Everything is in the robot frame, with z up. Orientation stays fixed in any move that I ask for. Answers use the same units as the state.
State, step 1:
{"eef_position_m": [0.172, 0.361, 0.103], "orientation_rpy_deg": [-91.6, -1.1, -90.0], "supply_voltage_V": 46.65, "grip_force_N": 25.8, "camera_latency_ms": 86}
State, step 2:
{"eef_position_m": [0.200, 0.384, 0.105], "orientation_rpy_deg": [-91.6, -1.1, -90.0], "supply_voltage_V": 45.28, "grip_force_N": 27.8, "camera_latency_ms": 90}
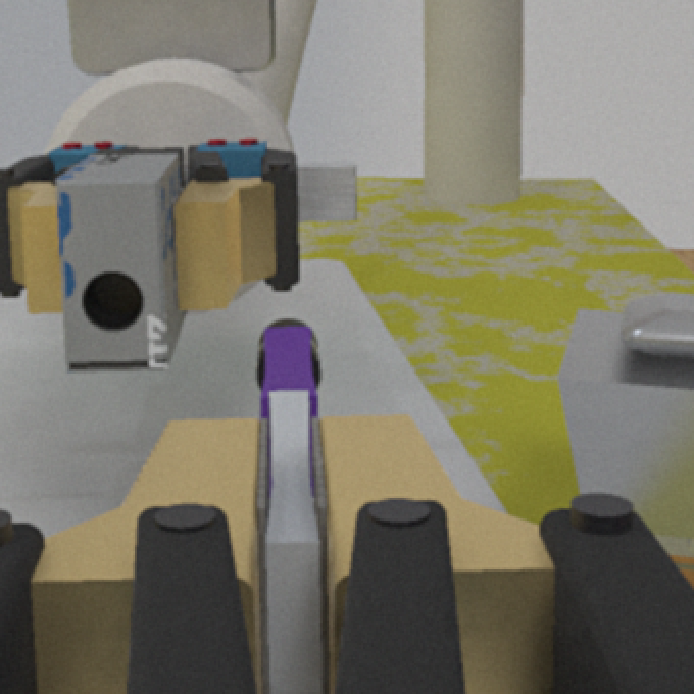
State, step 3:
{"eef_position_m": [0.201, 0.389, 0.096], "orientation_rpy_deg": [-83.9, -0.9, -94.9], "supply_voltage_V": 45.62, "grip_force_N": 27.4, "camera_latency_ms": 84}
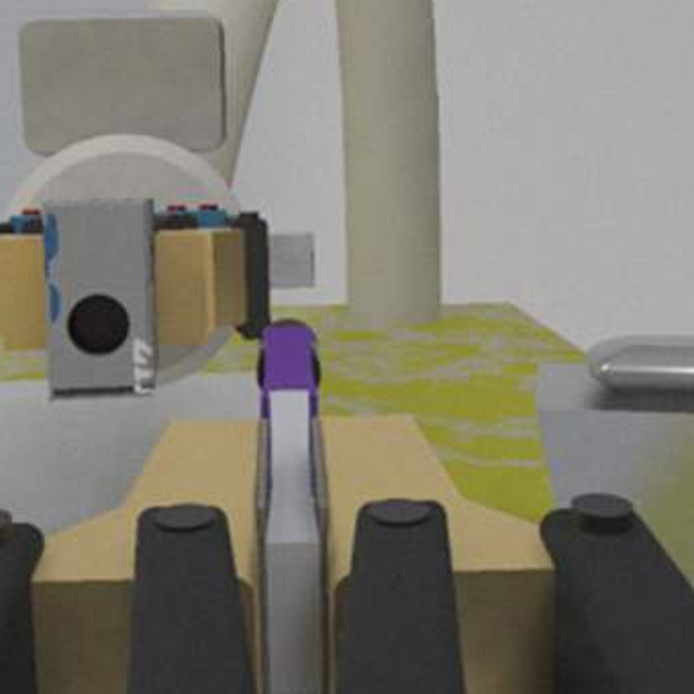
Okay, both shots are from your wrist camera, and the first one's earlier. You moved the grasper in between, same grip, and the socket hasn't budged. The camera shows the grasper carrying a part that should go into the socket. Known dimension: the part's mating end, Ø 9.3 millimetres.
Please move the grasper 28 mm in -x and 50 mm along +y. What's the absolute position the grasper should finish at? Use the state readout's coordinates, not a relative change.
[0.173, 0.439, 0.096]
